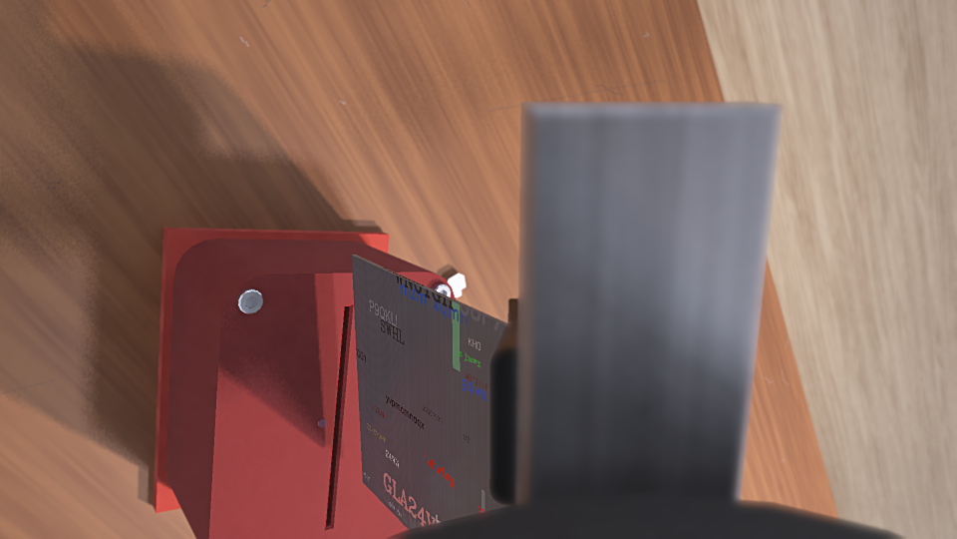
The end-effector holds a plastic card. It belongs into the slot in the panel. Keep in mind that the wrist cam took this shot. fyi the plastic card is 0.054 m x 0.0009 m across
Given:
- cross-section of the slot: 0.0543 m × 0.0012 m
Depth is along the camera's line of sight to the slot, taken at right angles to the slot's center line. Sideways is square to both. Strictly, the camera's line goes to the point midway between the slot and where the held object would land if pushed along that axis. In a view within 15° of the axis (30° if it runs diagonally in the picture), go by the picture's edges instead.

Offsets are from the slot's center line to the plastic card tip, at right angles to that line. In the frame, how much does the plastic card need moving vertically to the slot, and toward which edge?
11 mm, toward the bottom edge

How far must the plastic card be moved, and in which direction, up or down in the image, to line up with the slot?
11 mm down

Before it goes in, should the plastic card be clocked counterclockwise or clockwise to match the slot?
clockwise
